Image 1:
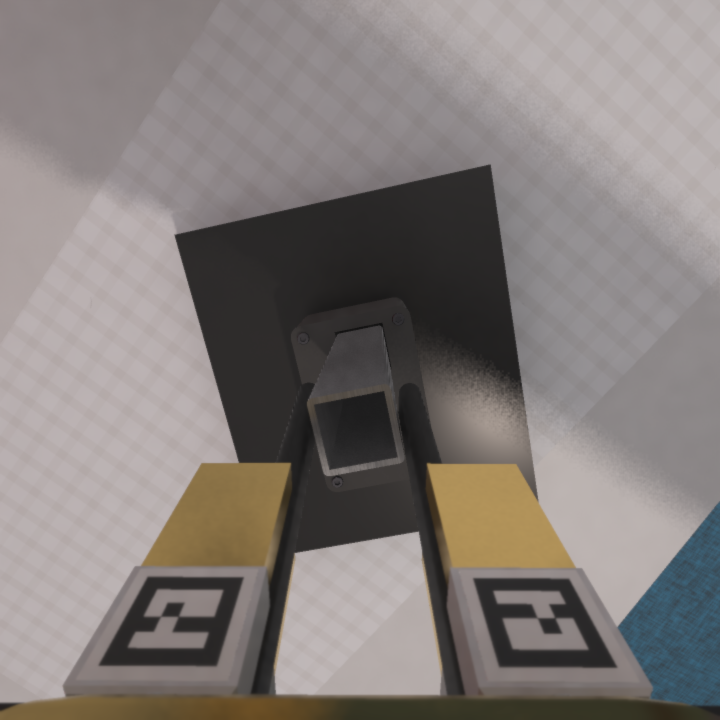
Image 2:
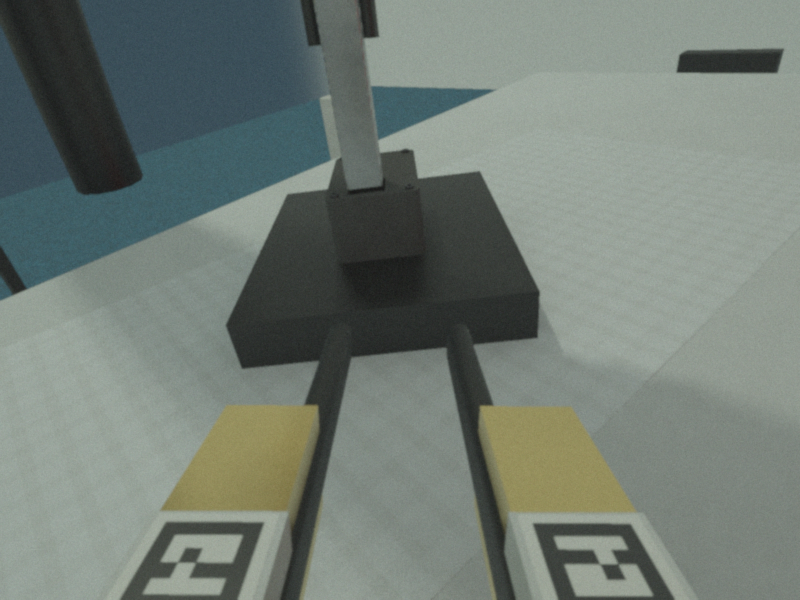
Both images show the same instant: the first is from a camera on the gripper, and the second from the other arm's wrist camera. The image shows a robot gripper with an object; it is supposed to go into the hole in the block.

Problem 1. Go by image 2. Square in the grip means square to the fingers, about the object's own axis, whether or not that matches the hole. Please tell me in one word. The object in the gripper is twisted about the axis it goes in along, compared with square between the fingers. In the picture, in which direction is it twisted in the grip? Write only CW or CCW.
CCW
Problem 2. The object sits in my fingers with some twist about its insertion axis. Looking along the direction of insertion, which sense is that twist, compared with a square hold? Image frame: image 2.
Counterclockwise
